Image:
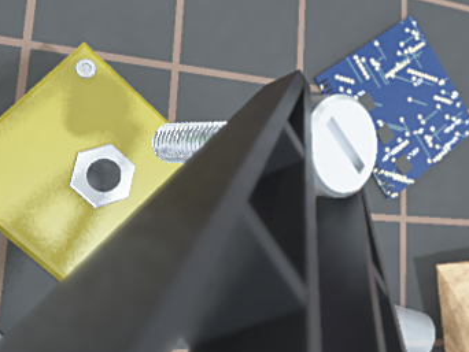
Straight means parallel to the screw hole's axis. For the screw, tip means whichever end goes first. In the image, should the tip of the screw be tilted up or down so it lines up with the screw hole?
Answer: down
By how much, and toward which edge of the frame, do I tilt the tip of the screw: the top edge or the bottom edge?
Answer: 7° toward the bottom edge
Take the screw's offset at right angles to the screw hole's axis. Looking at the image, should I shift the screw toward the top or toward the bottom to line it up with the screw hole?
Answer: Shift it toward the bottom of the image.
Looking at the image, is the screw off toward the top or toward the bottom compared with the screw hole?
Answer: It's off toward the top of the image.
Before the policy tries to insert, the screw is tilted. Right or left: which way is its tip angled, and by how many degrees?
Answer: Left, 17 degrees
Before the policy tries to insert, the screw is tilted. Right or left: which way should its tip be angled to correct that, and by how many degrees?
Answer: Right, 17 degrees
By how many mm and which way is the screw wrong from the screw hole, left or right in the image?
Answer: 4 mm right
